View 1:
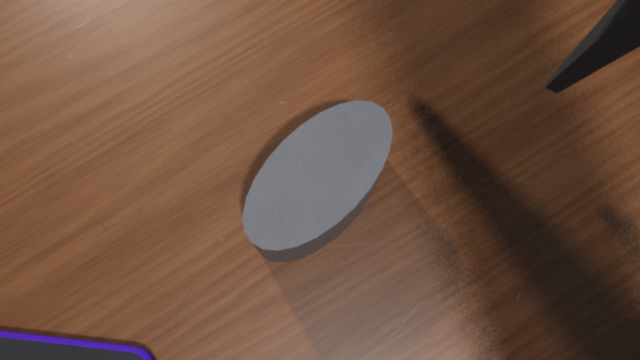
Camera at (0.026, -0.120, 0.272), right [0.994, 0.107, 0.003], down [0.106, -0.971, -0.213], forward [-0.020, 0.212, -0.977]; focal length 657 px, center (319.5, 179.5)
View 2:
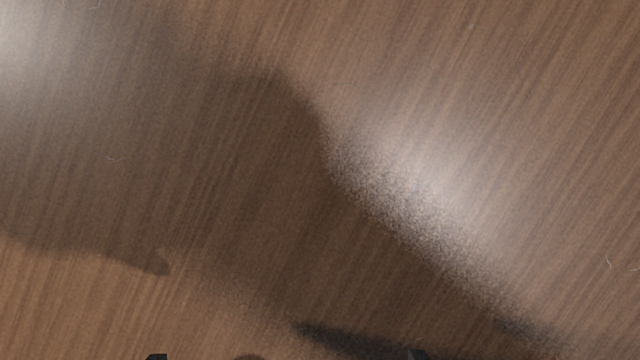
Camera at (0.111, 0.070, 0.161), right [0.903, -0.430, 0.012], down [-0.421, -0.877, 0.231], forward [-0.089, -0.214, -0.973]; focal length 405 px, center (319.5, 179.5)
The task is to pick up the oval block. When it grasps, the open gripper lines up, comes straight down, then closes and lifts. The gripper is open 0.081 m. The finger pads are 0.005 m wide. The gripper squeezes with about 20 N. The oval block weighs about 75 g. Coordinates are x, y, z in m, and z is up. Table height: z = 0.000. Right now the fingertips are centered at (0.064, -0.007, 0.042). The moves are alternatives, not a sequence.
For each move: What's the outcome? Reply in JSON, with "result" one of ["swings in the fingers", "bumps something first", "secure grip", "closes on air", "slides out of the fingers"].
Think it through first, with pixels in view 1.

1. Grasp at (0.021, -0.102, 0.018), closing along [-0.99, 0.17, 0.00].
Open fingertips: (208, 245) and (411, 303)
Their height above the table: 0.018 m
Way in: clear.
The fingers overlap it by 0.027 m from their tips.
They meet a corner or a slope.
That's too steep for friction to hold.
Answer: {"result": "slides out of the fingers"}

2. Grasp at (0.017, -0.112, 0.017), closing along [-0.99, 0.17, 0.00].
Open fingertips: (194, 270) and (397, 330)
Their height above the table: 0.017 m
Way in: clear.
Between the pads: nothing. They close 0.010 m to the side of it.
Answer: {"result": "closes on air"}

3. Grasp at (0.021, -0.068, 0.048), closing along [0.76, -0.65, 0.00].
Open fingertips: (240, 92) and (400, 255)
Their height above the table: 0.048 m
Way in: clear.
Between the pads: nothing. They close 0.003 m short of it.
Answer: {"result": "closes on air"}
